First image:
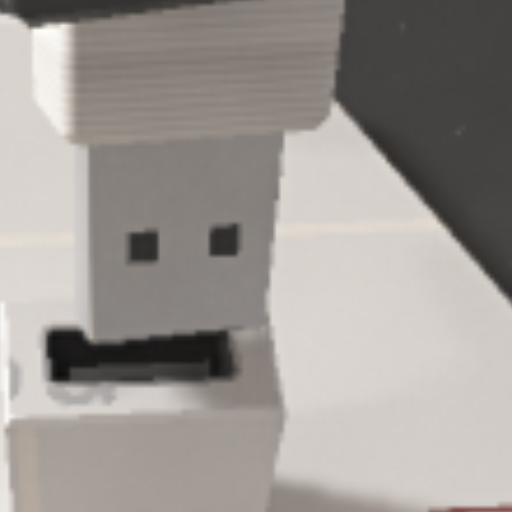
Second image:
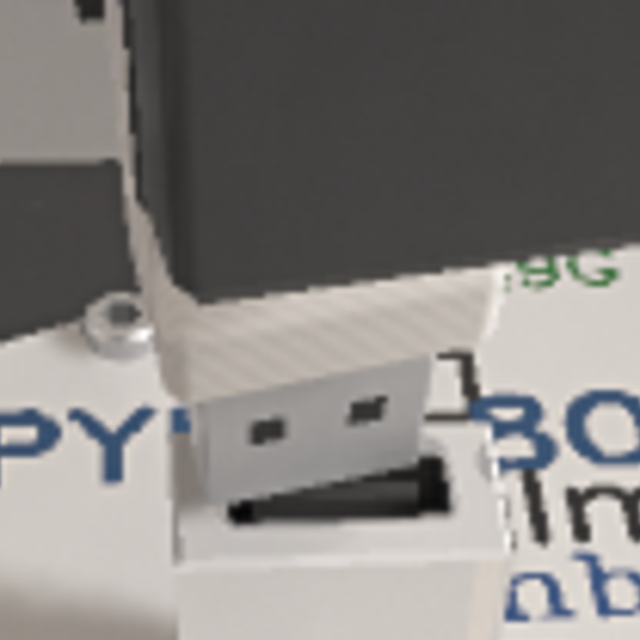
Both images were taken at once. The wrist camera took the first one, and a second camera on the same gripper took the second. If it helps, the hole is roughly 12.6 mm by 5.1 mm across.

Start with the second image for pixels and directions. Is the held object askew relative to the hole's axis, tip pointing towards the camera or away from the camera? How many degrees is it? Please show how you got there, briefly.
If it were straight, the held object would be seen about 55° from end-on
It's seen about 34° from end-on
Its back end leans 55 - 34 = 21° towards the camera, so its tip points away from the camera
=> Away, 21 degrees
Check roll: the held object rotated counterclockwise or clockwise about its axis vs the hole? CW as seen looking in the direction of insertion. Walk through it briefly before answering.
Across its tip, its midline runs from (198, 472) to (410, 428)
Matched to the hole, that would run from (195, 455) to (412, 445)
So it's rolled about 9° counterclockwise
=> Counterclockwise
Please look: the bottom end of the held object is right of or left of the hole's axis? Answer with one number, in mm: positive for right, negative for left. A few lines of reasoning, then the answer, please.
Tip at (304, 450), hole at (337, 489)
Gap along the axis ≈ 2.4 mm
Pushed straight in, it lands at (303, 490)
Its miss has a component of 33.6 px left
Scale that way ≈ 17.67 px/mm
Offset = 33.6 / 17.67 = 1.9 mm
=> -1.9
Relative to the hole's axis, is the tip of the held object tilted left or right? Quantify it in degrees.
Left, 1 degree
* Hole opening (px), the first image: (139, 353)
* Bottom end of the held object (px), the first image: (169, 323)
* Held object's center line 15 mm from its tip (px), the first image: (181, 58)
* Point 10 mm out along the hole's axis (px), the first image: (147, 223)
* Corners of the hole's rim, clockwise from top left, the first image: (45, 329), (227, 321), (235, 377), (49, 385)
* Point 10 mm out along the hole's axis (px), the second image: (345, 307)
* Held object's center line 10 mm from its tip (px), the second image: (310, 319)
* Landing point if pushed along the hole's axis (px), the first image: (167, 352)
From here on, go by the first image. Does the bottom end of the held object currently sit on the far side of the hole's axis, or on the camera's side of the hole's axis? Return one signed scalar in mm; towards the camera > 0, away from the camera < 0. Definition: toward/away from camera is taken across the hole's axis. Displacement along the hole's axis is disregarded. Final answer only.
-0.3
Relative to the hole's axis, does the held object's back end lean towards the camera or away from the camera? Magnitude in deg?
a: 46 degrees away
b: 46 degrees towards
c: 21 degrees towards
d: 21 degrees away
d
